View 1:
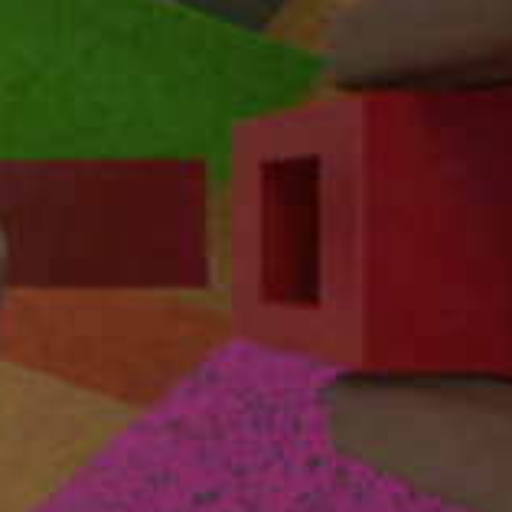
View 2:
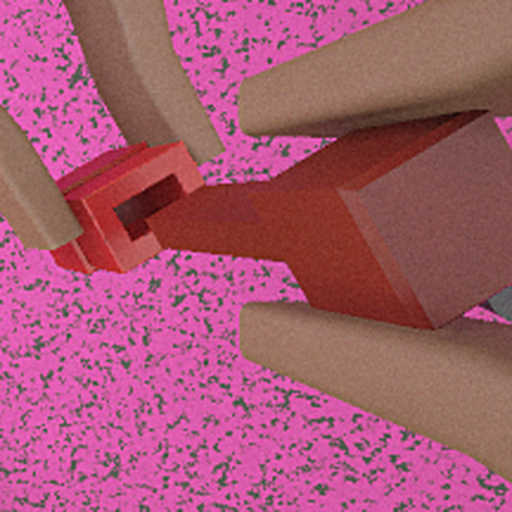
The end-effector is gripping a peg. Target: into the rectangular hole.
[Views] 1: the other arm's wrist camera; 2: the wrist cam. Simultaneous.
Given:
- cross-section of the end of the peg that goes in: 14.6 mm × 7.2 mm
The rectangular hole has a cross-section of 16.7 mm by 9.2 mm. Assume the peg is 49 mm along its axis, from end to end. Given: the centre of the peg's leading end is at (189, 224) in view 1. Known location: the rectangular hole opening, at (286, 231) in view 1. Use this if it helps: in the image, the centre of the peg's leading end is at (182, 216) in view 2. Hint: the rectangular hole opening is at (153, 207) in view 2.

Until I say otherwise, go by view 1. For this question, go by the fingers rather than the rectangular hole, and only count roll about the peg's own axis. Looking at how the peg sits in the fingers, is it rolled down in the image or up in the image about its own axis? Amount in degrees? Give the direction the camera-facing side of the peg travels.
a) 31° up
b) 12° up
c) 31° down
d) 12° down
a
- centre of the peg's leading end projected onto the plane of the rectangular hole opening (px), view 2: (154, 216)
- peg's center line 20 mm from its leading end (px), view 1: (16, 224)
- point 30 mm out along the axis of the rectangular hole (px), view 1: (19, 231)
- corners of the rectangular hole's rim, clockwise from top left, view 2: (113, 208), (174, 172), (193, 207), (132, 242)
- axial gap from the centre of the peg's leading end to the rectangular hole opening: 9.7 mm
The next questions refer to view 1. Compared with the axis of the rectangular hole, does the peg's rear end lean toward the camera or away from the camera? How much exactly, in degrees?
0°
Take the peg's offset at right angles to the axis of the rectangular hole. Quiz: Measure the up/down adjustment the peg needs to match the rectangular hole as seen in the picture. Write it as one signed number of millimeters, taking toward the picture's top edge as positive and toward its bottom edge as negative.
-0.8 mm
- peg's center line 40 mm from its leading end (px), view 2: (378, 219)
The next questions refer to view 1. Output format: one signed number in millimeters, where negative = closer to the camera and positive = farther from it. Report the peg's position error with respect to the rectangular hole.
1.9
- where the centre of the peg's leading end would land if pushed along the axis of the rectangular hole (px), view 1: (274, 224)
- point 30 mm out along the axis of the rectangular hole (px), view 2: (258, 205)
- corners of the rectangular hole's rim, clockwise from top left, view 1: (259, 162), (317, 153), (317, 309), (259, 300)
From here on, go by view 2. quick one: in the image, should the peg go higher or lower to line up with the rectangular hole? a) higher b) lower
a
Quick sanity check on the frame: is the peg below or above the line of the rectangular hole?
Below
